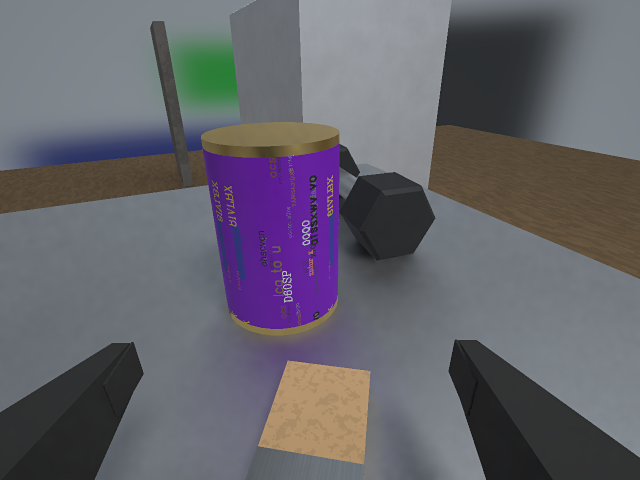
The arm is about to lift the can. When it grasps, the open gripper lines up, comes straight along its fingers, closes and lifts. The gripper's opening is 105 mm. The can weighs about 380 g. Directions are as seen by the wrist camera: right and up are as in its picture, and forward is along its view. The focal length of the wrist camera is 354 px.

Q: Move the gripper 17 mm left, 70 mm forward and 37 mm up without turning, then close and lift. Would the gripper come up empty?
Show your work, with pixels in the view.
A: Open fingertips: (174, 244) and (370, 242)
Their height above the table: 57 mm
Way in: clear.
The fingers overlap it by 7 mm from their tips.
They only catch its edge, so the first finger pushes it aside.
Answer: Yes

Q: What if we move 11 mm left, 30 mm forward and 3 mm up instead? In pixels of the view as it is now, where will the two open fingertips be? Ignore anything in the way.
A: (150, 327) and (399, 324)

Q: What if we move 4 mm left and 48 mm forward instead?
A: (181, 324) and (403, 322)

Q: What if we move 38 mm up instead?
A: (139, 246) and (451, 243)

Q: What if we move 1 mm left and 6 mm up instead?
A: (135, 339) and (447, 336)
